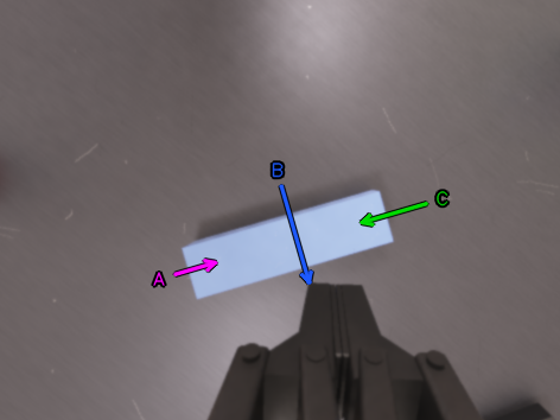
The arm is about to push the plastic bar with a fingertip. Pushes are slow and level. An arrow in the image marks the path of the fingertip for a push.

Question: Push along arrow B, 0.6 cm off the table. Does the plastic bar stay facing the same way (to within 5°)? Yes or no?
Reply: No
